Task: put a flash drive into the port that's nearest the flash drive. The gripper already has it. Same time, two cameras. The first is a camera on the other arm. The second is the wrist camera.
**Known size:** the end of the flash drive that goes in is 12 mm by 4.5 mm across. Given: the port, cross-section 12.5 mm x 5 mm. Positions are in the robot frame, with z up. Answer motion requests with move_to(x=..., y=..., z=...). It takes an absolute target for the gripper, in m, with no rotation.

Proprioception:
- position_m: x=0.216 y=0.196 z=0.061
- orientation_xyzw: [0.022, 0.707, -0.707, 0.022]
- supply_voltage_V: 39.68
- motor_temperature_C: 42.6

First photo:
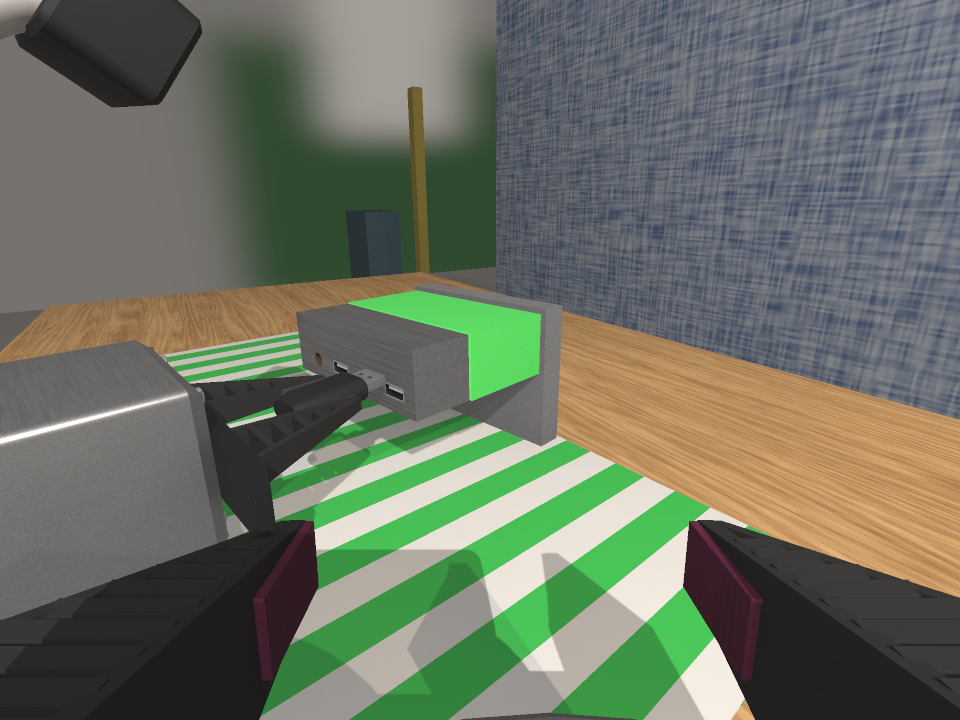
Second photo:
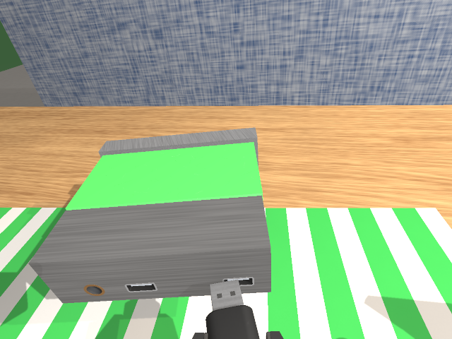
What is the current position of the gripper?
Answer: x=0.216 y=0.196 z=0.061
